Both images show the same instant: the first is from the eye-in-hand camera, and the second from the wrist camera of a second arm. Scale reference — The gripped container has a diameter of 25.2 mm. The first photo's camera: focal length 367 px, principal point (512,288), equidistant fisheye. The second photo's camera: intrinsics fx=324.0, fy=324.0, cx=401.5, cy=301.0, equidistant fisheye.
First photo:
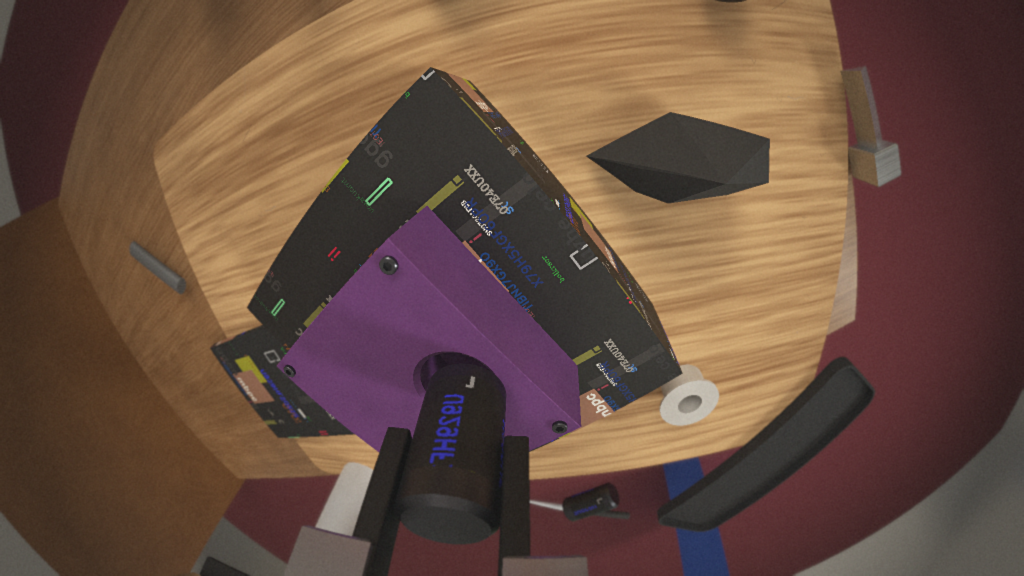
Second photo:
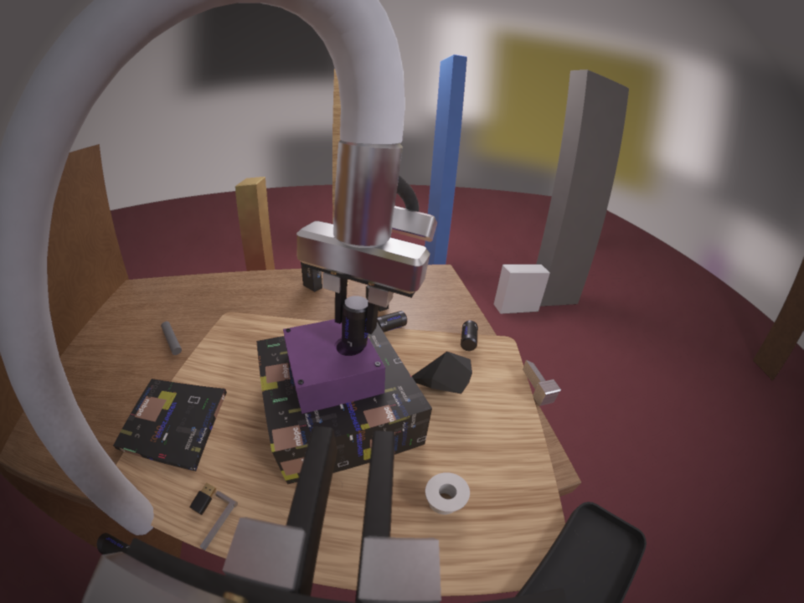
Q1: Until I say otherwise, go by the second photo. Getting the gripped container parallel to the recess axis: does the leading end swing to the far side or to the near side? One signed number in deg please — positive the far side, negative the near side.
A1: -2.1
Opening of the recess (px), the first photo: (456,387)
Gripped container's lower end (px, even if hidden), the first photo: (467,389)
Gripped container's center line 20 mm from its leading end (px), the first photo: (459,437)
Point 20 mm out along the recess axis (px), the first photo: (441,432)
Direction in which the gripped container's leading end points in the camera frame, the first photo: [0.02, -0.46, 0.89]
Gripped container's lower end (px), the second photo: (354,343)
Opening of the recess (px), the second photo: (349,345)
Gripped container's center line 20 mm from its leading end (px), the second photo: (355,327)
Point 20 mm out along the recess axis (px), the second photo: (348,329)
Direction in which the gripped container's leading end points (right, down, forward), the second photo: [-0.13, 0.83, 0.55]
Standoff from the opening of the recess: 2.6 mm
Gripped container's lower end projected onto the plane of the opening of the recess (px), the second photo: (354,345)
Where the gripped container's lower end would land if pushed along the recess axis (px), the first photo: (469,384)
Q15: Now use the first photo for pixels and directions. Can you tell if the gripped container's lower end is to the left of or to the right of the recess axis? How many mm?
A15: Right, 3.7 mm
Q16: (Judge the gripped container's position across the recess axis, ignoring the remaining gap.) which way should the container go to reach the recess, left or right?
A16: left
